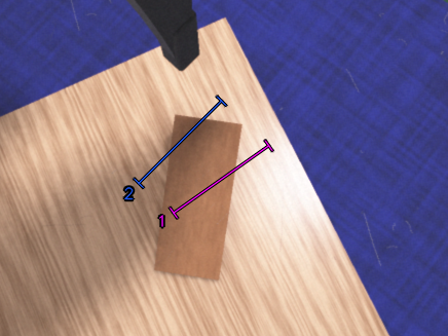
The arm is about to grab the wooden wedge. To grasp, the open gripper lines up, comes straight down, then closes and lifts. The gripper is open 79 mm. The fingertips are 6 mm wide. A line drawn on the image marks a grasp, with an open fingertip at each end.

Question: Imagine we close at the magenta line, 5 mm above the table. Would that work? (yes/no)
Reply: no
